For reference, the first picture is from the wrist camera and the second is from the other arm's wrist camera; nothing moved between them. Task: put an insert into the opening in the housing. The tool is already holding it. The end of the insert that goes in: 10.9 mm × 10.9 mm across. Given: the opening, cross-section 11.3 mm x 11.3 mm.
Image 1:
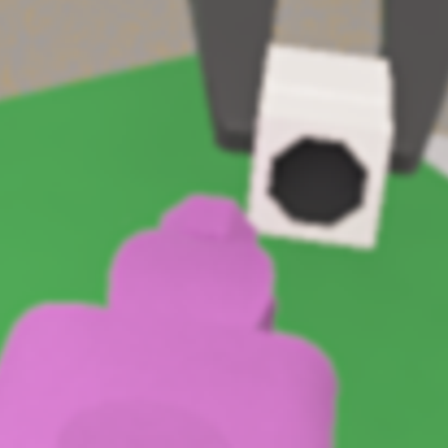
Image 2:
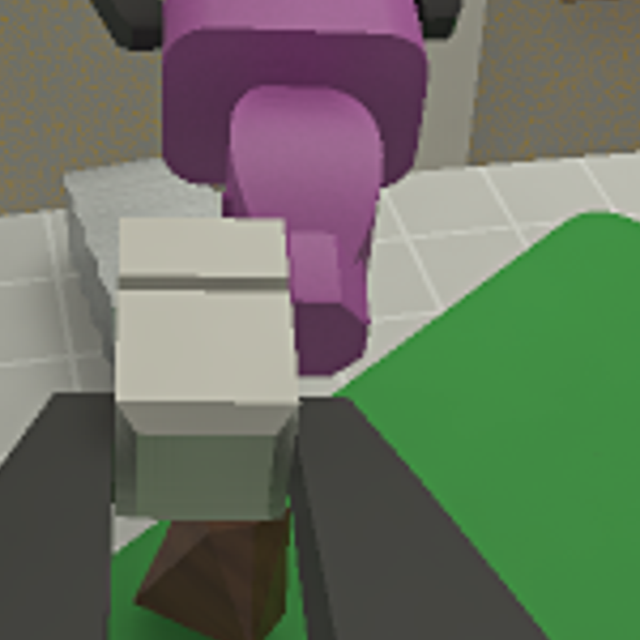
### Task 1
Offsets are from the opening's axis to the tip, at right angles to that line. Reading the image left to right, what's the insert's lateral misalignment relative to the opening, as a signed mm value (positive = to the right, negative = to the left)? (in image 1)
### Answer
-11.3 mm
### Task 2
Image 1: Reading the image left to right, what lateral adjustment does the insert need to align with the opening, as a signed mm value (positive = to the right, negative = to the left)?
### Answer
+11.3 mm
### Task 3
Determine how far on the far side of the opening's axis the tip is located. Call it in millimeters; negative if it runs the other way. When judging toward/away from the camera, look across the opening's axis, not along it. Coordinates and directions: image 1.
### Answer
8.7
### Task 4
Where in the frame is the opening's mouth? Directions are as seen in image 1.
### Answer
(317, 182)
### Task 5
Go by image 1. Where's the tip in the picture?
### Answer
(209, 237)
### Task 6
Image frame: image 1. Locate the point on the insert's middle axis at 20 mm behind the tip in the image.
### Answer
(188, 326)
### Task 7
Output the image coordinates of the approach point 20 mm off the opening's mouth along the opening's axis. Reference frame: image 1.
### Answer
(311, 267)
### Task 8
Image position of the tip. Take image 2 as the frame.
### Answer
(312, 340)
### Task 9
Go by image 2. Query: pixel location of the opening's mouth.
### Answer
(198, 278)
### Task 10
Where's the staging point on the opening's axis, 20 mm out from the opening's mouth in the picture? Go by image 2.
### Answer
(195, 146)
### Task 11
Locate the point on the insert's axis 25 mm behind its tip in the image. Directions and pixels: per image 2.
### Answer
(299, 179)
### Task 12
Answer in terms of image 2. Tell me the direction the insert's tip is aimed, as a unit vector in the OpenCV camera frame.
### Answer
[-0.03, 0.73, -0.68]
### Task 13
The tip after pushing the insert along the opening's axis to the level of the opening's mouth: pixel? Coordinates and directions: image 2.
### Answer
(313, 345)
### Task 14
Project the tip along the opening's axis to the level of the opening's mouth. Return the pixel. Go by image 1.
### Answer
(209, 235)
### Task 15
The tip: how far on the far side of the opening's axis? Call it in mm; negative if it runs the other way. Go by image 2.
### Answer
9.8
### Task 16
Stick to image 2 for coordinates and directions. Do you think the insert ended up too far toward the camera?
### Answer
No
